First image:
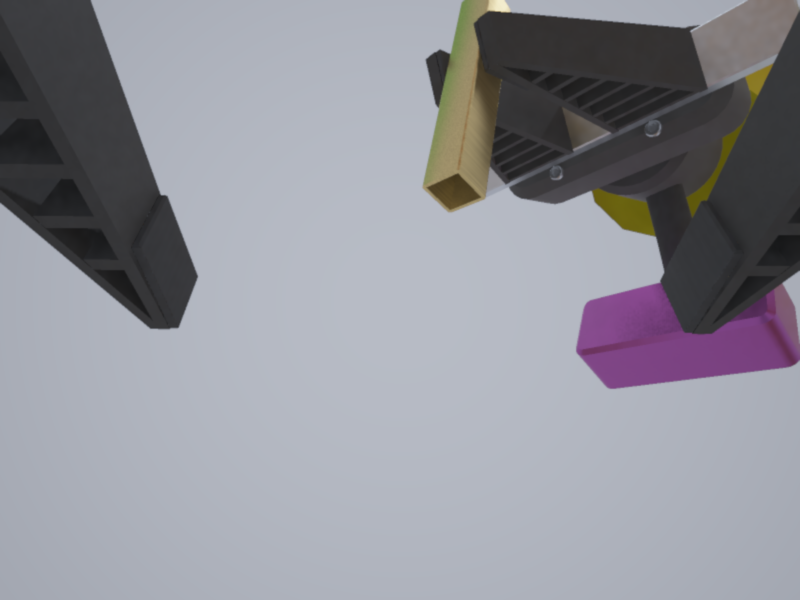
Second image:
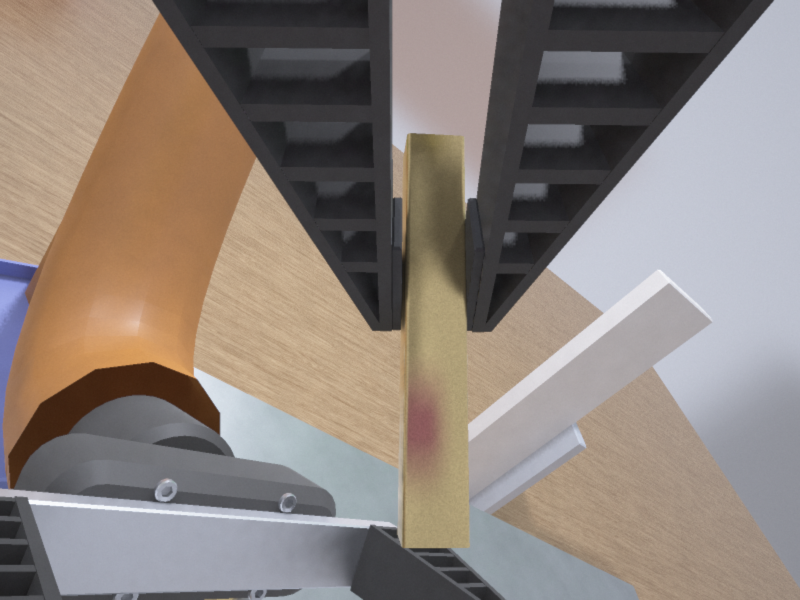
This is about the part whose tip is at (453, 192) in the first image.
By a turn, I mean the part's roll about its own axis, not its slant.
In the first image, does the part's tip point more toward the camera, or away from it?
toward
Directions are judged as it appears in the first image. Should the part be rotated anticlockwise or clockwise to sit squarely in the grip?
anticlockwise
